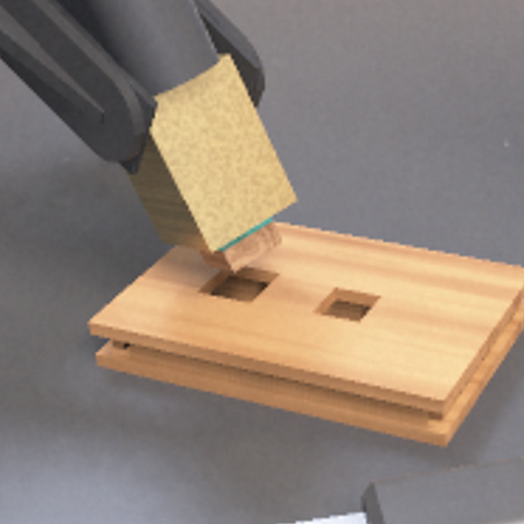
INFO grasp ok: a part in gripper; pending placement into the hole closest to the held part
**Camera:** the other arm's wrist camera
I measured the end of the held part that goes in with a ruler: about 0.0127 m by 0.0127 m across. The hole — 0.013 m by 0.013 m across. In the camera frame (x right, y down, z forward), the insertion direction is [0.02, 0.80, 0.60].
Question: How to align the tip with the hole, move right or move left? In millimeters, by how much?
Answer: Left, 2.0 mm
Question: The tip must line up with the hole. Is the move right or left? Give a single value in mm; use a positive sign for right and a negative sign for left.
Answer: -2.0
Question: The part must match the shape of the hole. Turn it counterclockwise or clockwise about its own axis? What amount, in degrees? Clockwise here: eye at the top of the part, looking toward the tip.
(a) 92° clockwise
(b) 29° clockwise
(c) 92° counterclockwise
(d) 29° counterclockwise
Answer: d
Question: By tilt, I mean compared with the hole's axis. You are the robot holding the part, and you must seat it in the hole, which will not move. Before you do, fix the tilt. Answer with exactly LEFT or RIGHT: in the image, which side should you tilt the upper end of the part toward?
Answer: RIGHT
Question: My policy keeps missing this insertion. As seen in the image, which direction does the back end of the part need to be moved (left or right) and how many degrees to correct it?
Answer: Right, 18 degrees
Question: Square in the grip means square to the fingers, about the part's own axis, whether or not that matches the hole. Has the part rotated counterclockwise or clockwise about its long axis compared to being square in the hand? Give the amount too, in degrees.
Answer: Clockwise, 16°
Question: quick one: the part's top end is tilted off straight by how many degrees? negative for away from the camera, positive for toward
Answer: -11°
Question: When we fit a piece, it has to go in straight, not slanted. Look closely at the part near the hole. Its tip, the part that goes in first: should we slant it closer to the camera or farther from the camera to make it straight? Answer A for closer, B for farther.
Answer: B
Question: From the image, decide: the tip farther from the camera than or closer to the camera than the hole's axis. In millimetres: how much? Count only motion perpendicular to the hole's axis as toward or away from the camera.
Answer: Closer, 1.4 mm
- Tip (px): (245, 255)
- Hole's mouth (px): (239, 282)
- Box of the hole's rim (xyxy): [196, 263, 280, 303]
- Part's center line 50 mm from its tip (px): (132, 27)
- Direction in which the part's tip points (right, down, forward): [0.36, 0.82, 0.45]
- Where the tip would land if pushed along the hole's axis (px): (249, 285)
